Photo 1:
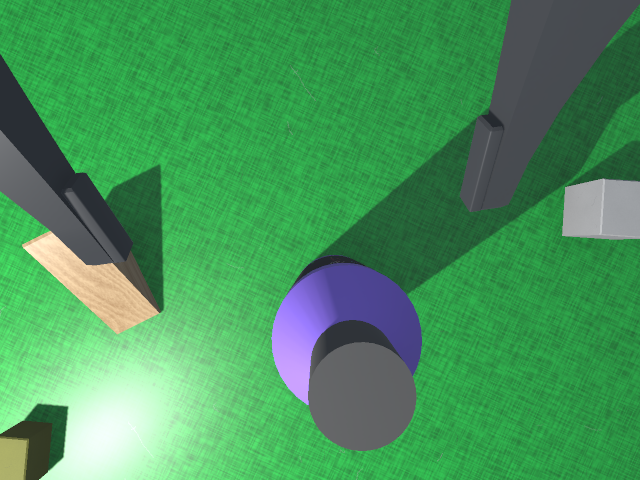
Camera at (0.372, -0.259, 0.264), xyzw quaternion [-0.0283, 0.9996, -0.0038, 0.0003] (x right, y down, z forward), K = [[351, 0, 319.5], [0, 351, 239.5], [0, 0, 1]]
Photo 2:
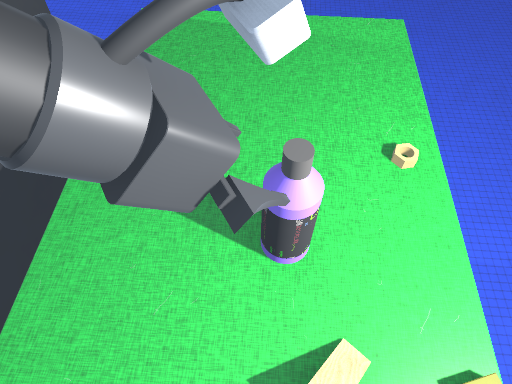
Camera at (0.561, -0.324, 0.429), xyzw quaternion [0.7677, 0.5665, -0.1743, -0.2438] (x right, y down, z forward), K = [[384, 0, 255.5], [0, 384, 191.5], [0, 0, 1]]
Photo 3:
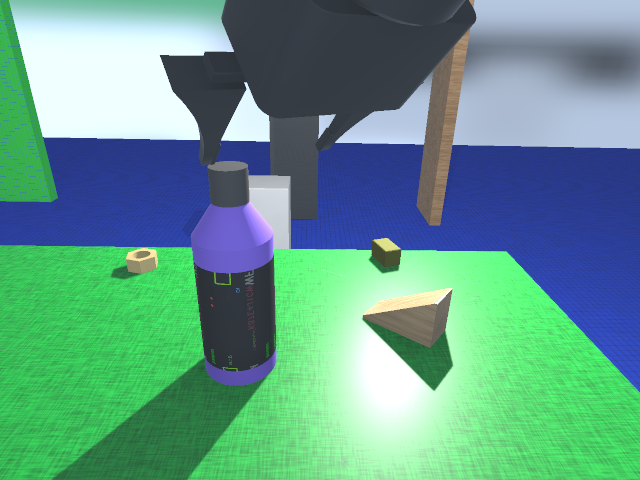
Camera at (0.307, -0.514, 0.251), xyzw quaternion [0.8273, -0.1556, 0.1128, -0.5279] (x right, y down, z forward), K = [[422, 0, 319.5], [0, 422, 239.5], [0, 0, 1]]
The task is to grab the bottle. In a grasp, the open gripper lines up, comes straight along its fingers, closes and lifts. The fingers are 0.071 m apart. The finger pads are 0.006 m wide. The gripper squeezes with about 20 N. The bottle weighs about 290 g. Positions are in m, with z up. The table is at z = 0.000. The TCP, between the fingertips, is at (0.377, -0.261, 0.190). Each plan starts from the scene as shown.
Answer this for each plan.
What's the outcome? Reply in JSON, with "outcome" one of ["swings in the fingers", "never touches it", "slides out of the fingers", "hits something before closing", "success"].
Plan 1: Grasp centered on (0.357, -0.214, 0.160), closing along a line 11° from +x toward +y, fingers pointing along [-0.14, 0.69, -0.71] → {"outcome": "success"}
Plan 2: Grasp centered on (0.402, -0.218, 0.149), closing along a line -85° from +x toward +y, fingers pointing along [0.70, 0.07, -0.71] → {"outcome": "slides out of the fingers"}
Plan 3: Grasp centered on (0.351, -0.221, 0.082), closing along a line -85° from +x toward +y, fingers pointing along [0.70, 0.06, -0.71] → {"outcome": "success"}
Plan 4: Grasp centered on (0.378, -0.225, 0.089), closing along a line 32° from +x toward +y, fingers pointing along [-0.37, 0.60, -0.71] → {"outcome": "hits something before closing"}
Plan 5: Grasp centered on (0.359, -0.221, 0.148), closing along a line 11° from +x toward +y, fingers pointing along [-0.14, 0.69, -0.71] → {"outcome": "success"}
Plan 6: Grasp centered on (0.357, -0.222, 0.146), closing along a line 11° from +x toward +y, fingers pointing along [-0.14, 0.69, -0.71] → {"outcome": "success"}
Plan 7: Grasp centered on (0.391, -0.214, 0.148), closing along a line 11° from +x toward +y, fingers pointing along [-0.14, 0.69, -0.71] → {"outcome": "hits something before closing"}
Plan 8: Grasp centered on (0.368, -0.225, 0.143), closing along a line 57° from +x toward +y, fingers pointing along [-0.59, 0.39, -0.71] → {"outcome": "slides out of the fingers"}
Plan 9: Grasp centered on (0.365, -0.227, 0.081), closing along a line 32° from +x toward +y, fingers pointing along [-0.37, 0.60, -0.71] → {"outcome": "success"}
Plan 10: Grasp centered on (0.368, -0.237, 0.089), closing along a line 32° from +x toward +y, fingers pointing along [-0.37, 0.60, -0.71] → {"outcome": "slides out of the fingers"}
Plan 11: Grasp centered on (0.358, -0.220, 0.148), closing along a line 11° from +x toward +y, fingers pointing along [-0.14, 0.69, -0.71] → {"outcome": "success"}
